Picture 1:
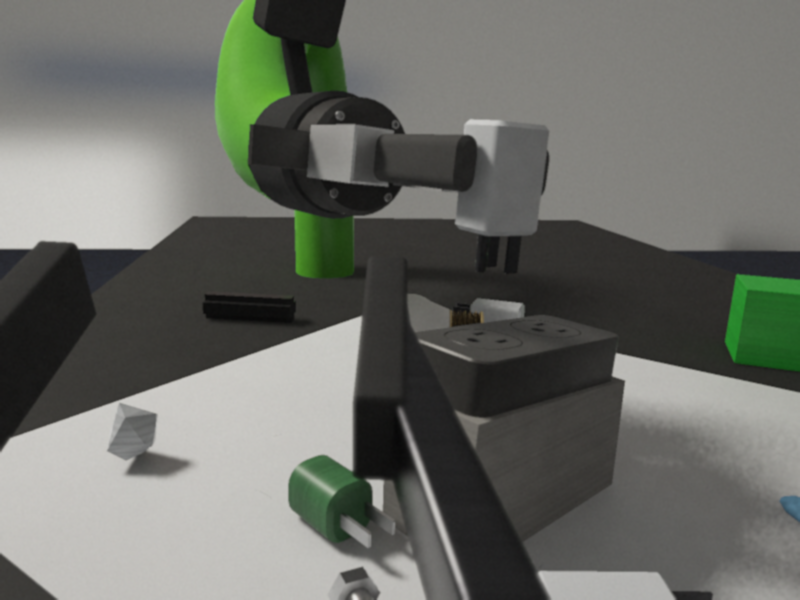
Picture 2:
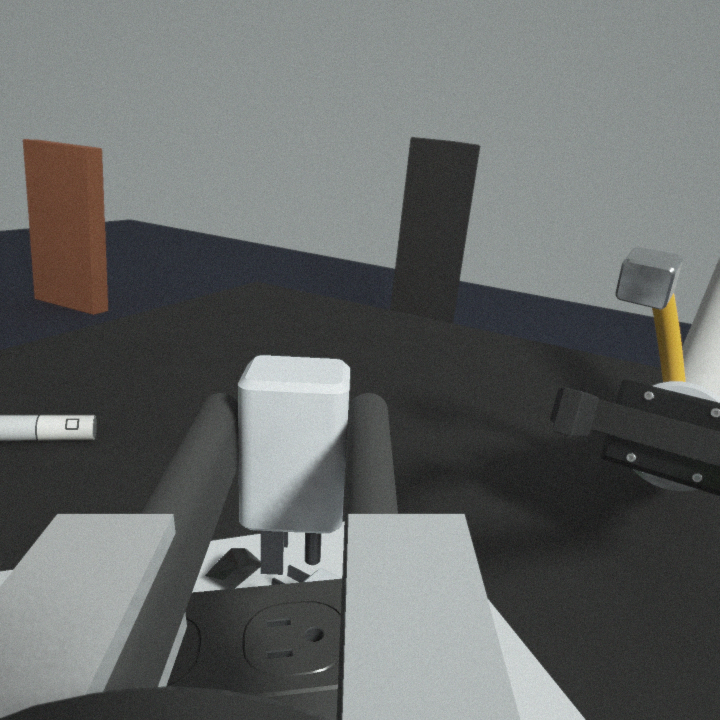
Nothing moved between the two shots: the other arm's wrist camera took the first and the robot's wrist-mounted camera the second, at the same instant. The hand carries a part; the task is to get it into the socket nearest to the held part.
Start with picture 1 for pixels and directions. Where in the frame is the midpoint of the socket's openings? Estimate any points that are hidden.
[483, 338]
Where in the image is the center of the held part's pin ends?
[490, 270]
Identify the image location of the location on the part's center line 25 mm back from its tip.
[497, 210]
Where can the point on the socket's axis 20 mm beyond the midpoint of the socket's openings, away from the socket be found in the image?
[489, 292]
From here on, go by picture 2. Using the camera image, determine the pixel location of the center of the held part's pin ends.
[292, 560]
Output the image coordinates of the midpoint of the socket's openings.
[295, 635]
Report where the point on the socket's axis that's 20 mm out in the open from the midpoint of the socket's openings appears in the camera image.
[293, 583]
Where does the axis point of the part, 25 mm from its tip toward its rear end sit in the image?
[294, 484]
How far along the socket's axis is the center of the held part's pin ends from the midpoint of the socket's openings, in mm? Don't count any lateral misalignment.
29 mm
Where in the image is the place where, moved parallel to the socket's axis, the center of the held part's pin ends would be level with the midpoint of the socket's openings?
[294, 638]
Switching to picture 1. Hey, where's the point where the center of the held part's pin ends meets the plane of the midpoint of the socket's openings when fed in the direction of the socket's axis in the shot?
[482, 338]
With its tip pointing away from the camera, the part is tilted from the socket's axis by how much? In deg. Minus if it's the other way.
3
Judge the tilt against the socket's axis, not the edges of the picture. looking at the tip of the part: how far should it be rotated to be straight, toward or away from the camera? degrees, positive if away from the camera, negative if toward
-3°
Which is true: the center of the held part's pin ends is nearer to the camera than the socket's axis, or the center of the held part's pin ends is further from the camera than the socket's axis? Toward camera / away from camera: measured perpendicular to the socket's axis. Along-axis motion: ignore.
further
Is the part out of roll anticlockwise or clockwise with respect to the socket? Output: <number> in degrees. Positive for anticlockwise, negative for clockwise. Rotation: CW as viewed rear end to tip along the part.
-9
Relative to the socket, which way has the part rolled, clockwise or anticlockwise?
clockwise
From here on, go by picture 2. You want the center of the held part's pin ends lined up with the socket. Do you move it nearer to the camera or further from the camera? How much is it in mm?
1 mm further
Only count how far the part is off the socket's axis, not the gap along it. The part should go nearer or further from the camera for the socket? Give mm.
Further, 1 mm.
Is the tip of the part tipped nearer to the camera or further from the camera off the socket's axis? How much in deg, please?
1° nearer
